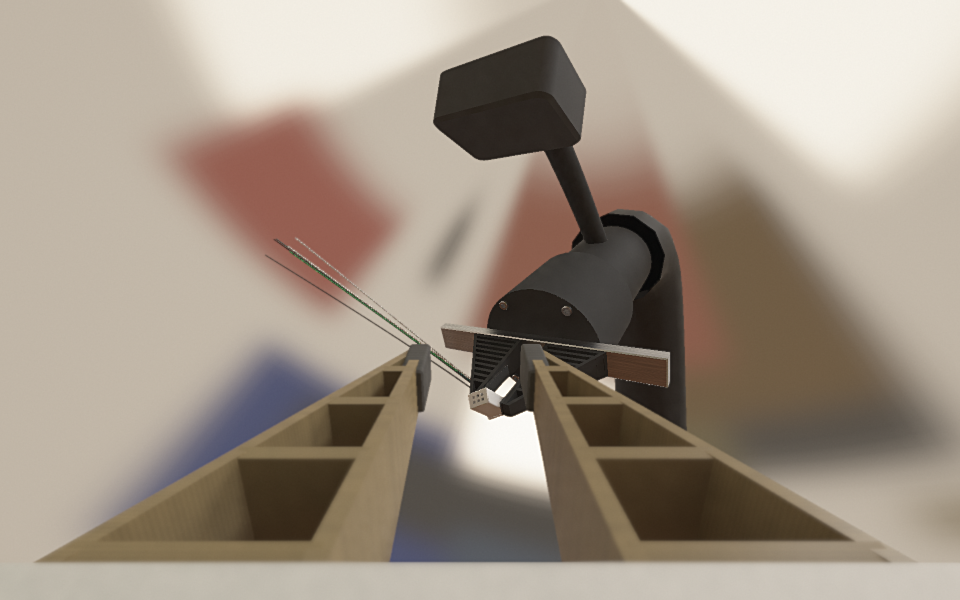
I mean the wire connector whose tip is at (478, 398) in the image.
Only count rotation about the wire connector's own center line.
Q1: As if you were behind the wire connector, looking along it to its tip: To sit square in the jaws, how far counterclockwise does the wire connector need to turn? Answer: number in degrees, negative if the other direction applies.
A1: +31

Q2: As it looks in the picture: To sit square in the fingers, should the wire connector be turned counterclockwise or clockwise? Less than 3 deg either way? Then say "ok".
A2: Clockwise
